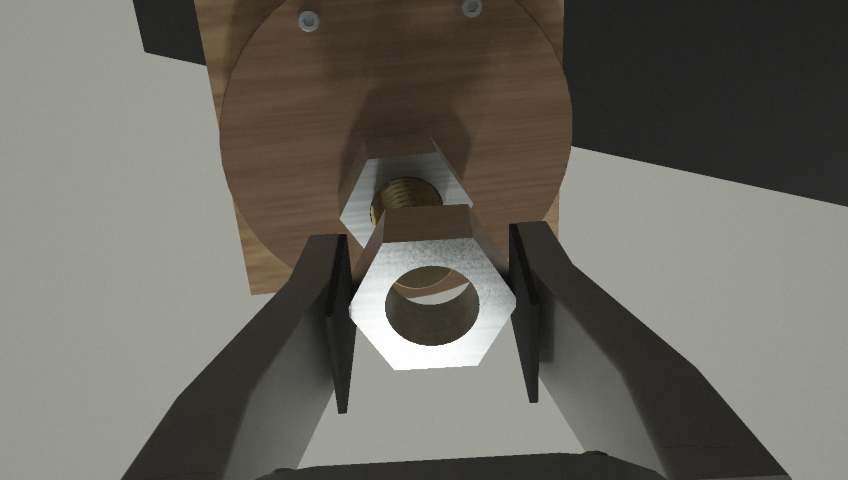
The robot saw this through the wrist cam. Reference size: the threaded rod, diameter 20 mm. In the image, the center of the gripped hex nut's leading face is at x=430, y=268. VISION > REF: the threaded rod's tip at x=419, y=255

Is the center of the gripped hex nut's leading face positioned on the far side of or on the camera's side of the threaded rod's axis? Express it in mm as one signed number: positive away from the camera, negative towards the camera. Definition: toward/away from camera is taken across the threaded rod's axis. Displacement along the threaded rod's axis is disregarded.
0.6

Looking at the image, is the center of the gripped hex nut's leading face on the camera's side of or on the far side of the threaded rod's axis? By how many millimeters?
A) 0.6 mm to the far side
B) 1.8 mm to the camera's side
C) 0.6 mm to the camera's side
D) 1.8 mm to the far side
A

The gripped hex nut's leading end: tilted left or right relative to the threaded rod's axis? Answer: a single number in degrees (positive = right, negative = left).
7

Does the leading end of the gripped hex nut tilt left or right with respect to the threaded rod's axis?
Right

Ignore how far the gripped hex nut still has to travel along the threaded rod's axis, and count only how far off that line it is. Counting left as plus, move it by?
1.6 mm

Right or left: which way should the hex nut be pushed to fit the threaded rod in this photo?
It should be pushed to the left.

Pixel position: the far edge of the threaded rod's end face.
x=428, y=286

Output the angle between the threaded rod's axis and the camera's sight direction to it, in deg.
28 degrees

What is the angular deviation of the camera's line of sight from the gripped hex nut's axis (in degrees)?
29 degrees

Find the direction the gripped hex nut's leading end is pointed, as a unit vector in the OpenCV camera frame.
[-0.01, -0.46, 0.89]

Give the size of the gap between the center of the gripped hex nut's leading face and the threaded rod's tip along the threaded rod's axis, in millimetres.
6.3 mm

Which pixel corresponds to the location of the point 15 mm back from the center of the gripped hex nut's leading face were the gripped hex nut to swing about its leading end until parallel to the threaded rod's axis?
x=440, y=300

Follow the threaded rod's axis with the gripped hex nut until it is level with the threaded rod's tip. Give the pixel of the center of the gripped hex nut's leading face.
x=426, y=255

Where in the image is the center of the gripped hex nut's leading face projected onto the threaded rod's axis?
x=422, y=267
